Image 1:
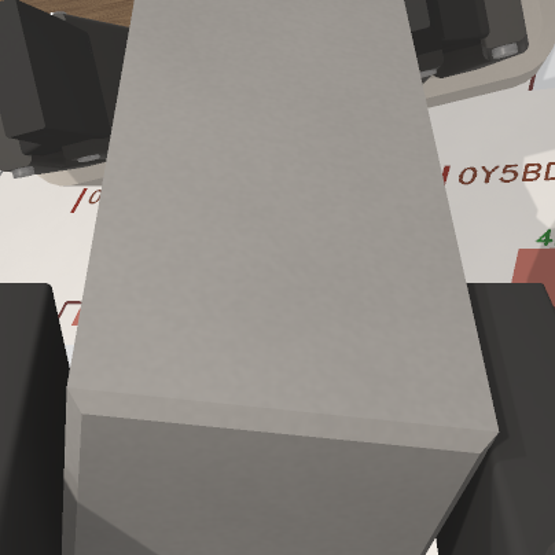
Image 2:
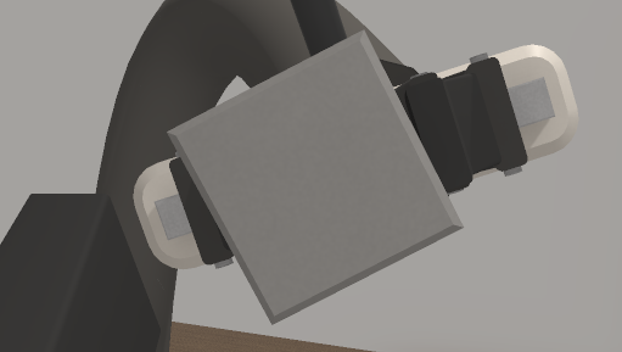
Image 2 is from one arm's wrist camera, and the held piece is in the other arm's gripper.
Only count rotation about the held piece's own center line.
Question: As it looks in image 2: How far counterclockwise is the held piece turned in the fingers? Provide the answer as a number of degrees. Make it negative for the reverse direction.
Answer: 9
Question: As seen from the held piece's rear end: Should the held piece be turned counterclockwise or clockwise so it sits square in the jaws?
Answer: counterclockwise
